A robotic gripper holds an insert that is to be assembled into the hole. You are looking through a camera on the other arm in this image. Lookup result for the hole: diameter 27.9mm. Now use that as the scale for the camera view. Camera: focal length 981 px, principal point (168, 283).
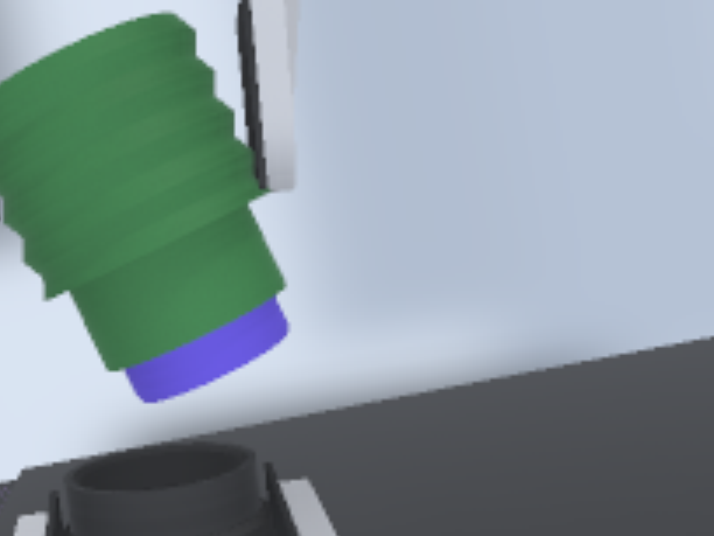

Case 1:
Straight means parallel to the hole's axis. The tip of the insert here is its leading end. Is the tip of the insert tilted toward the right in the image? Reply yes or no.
yes
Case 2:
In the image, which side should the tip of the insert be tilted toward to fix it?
Left
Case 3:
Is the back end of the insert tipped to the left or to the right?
left
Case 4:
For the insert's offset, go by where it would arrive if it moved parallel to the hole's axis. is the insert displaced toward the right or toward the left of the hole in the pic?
toward the right
